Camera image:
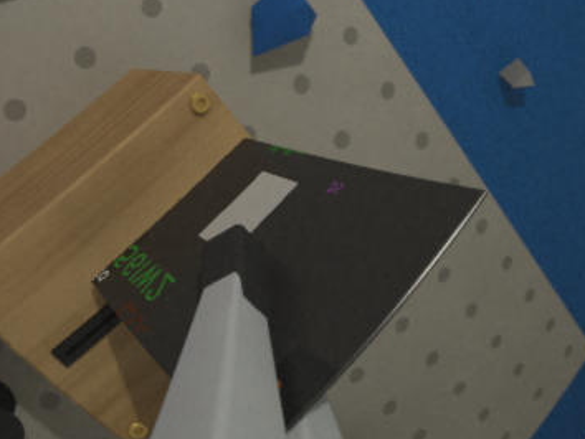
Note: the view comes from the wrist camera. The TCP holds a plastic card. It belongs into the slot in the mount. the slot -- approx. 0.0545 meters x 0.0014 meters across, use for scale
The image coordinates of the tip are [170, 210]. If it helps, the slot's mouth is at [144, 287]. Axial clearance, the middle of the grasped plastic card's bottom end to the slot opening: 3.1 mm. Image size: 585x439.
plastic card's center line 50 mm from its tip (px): [264, 266]
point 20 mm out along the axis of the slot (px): [174, 313]
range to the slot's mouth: 18.7 cm
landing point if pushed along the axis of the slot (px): [166, 207]

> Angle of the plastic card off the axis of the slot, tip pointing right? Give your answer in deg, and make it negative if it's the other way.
1

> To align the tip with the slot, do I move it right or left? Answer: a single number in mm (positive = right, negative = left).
-5.9

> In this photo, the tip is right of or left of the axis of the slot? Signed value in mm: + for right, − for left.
5.9

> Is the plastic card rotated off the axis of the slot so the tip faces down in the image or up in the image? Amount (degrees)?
up, 1 degree

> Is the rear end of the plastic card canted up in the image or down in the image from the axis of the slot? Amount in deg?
down, 1 degree

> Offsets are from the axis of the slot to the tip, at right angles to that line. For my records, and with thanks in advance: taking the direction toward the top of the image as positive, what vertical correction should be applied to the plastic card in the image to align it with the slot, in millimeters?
-21.5 mm

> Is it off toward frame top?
Yes
